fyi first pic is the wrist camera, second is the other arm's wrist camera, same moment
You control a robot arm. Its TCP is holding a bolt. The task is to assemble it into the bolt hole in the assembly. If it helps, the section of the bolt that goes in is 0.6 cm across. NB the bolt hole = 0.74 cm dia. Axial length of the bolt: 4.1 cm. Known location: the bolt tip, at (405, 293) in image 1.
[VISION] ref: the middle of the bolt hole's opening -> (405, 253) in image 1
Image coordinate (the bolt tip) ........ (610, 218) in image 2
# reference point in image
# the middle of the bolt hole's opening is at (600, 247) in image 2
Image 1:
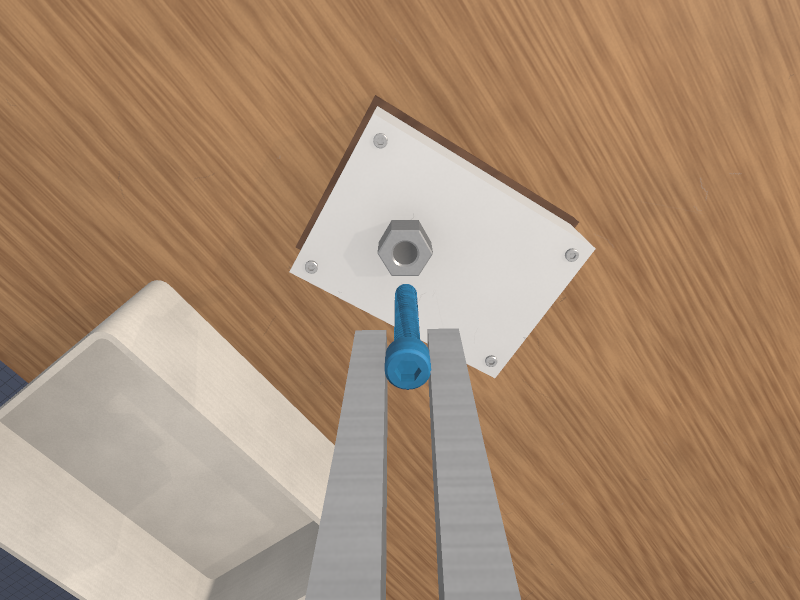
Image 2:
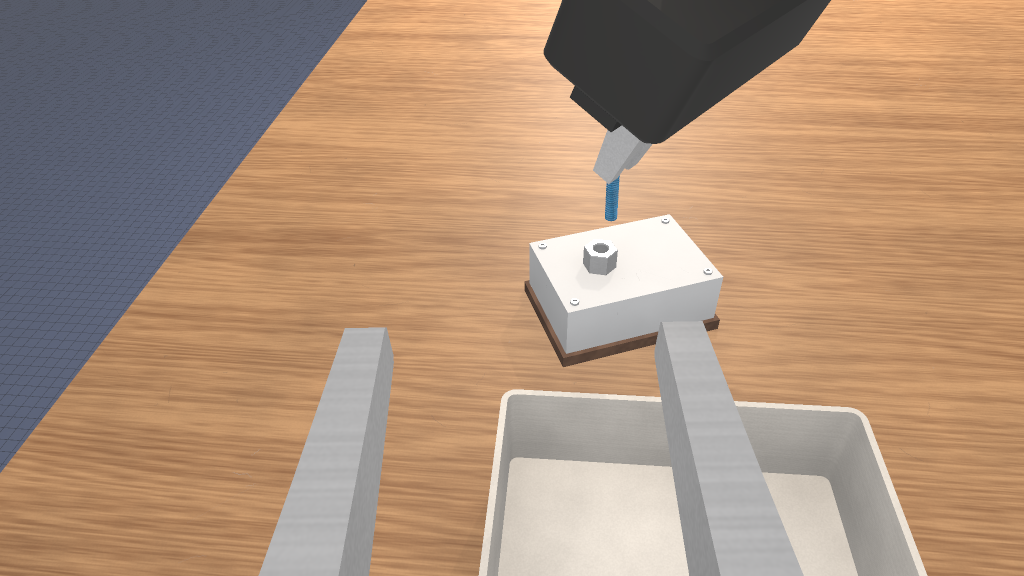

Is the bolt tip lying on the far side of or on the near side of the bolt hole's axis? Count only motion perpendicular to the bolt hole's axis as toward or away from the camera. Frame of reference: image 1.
far side
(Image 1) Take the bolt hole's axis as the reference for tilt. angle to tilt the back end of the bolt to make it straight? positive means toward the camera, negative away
-2°
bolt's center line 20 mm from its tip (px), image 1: (406, 325)
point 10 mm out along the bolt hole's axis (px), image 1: (405, 265)
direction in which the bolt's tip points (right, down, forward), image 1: [0.00, -0.38, 0.92]
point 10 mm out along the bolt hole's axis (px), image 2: (602, 231)
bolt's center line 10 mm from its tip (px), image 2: (611, 200)
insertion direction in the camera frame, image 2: [0.02, 0.76, 0.65]
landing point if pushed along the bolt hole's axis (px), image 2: (607, 251)
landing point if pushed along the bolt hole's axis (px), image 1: (405, 267)
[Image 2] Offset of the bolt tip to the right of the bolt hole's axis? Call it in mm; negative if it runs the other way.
3.5
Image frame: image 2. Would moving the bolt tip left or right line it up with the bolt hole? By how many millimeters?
3.5 mm left
